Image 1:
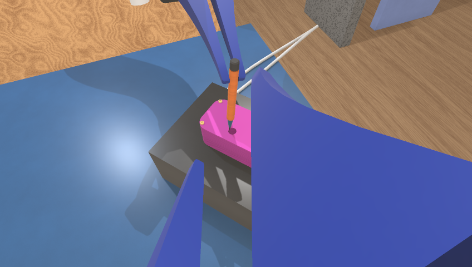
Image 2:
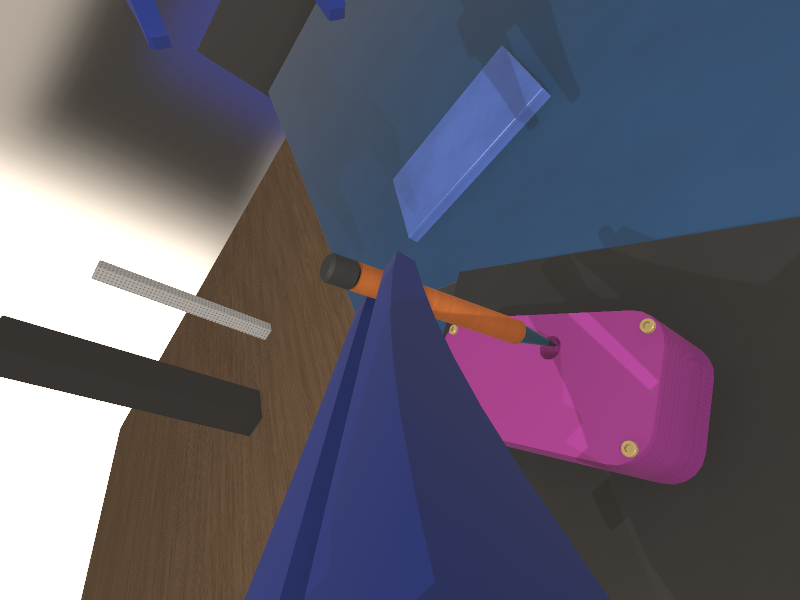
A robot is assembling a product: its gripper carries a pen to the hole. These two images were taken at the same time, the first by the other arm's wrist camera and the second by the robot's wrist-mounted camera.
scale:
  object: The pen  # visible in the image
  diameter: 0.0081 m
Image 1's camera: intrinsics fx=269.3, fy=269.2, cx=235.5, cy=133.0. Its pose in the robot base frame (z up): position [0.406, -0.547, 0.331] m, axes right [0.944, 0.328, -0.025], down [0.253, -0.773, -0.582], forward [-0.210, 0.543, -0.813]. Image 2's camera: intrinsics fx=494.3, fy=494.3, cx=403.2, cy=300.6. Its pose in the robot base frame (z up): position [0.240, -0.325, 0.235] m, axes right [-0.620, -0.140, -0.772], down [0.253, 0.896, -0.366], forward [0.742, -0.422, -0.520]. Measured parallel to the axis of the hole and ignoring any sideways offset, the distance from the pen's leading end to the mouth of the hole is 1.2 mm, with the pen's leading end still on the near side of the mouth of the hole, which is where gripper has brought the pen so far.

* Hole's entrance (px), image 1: (232, 131)
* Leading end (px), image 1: (229, 129)
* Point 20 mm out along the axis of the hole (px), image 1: (231, 119)
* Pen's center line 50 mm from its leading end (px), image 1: (232, 95)
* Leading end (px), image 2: (555, 345)
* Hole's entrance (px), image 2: (550, 347)
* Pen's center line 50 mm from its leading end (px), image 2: (442, 306)
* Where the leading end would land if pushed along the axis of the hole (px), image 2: (557, 346)
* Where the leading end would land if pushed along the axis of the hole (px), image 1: (229, 130)
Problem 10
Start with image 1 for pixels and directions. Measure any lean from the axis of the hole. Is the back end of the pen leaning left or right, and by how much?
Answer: Right, 5.5°
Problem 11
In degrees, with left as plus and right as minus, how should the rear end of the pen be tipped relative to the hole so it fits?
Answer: +5.5°
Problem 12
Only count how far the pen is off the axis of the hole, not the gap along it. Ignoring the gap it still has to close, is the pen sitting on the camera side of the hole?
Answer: No
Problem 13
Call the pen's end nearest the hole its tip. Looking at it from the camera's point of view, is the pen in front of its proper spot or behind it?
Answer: behind
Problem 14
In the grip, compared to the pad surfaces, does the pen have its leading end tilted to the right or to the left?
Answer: Left
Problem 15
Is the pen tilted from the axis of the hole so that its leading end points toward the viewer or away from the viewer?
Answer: Toward
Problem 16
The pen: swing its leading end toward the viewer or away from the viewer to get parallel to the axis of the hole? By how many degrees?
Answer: Away, 2.6 degrees
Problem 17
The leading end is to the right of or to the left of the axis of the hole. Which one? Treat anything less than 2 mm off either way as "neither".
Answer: Left
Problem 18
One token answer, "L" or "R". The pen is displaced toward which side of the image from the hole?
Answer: L
